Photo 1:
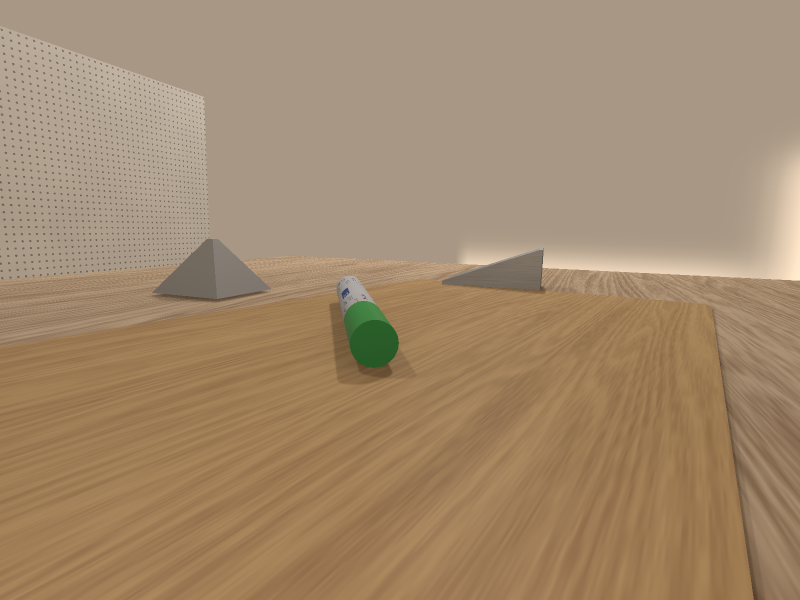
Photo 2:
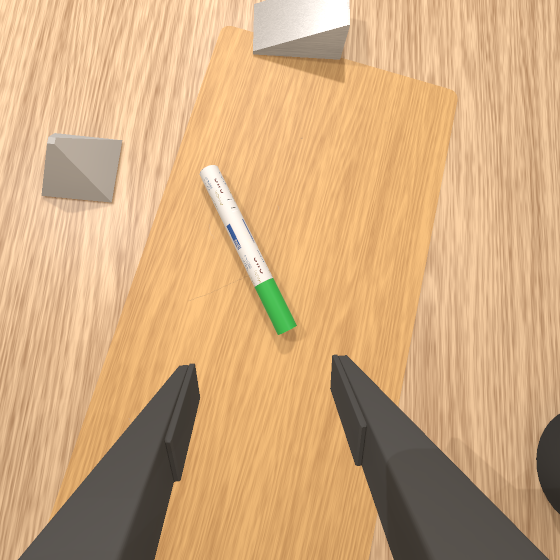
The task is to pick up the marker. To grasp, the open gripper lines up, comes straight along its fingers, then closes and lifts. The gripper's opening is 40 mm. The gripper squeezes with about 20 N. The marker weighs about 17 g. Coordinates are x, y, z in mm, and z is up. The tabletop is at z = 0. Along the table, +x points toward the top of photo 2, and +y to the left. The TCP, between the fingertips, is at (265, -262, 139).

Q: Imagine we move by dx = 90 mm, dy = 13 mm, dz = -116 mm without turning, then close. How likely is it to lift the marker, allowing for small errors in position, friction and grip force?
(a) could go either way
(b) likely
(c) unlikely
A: c

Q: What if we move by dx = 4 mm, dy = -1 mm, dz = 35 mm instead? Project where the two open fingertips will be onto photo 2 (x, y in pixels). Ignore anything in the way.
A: (160, 396) and (376, 381)

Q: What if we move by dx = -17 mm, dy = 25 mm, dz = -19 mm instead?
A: (134, 421) and (249, 412)

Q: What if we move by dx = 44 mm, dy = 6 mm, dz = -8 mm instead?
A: (191, 242) and (306, 238)

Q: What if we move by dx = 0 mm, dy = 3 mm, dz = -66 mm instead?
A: (219, 355) and (296, 350)
